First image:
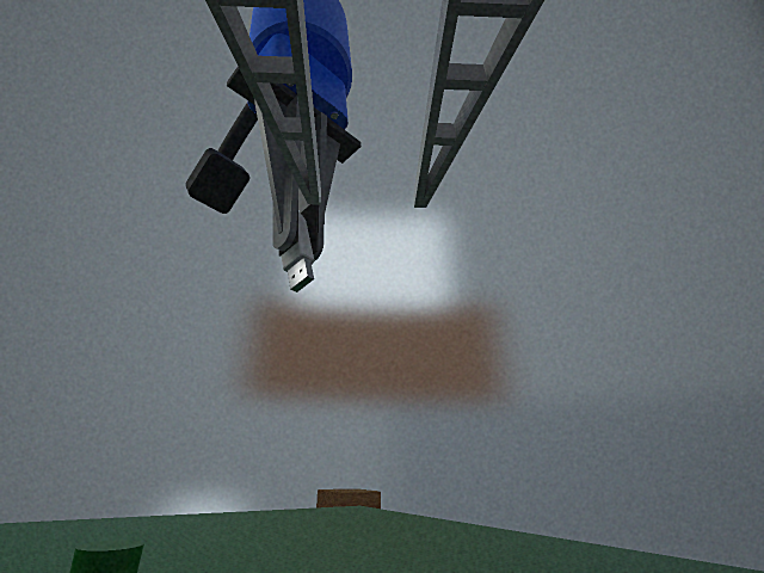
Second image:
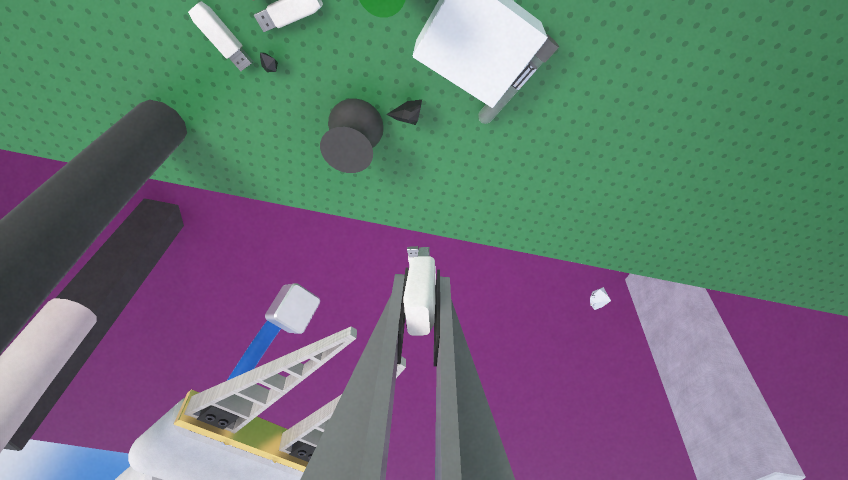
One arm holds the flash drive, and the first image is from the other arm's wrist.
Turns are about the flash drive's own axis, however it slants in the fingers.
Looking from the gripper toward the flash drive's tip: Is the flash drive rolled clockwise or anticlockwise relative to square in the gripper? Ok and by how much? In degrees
anticlockwise, 7°
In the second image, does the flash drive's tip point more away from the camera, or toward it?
away
